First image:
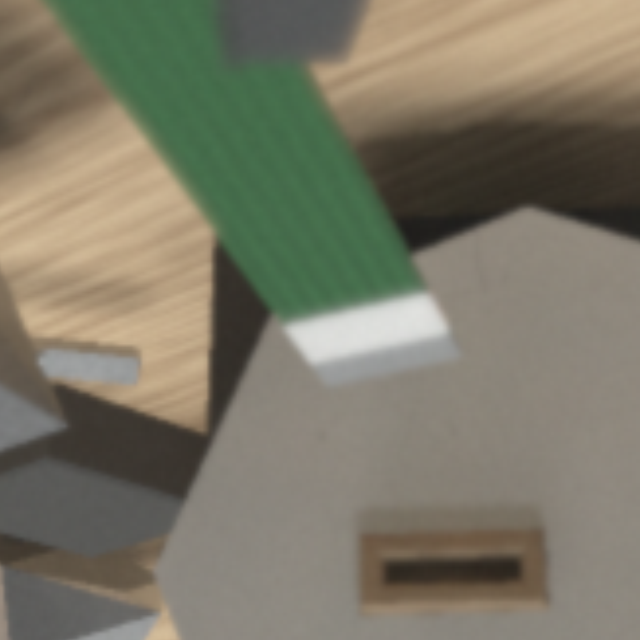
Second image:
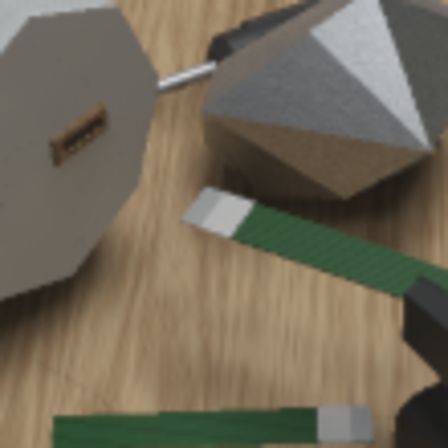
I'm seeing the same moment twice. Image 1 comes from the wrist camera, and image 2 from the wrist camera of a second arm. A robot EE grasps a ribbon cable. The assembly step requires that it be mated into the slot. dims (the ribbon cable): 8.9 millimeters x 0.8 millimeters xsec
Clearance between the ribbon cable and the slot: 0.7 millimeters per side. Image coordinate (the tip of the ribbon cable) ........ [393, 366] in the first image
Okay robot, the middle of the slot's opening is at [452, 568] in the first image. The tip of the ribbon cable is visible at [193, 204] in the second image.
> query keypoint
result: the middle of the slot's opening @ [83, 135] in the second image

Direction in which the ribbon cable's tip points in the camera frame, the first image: [0.25, 0.42, 0.87]
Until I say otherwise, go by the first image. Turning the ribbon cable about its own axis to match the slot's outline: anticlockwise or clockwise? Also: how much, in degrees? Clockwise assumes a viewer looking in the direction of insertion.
7.3° clockwise
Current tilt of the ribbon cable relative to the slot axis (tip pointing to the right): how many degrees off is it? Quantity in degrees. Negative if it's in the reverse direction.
8.4
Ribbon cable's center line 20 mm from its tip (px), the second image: [293, 238]
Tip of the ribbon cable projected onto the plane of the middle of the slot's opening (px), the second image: [95, 156]
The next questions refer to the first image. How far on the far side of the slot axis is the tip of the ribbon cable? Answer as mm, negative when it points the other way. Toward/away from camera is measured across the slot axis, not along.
6.8
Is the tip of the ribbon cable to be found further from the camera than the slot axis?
Yes
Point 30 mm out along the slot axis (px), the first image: [422, 427]
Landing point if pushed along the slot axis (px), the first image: [421, 486]
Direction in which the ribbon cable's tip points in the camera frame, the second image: [-0.84, -0.33, 0.43]
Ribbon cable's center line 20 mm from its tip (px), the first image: [307, 231]
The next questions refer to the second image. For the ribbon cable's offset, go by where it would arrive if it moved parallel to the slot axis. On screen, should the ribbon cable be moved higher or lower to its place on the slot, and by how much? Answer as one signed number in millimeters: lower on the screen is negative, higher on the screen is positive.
+2.7 mm
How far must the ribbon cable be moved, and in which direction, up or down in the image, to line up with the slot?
2.7 mm up
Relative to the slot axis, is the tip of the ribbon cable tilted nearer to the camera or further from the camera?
Nearer
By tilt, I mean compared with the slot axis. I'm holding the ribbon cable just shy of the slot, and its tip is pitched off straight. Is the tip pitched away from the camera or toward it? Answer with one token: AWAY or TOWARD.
TOWARD
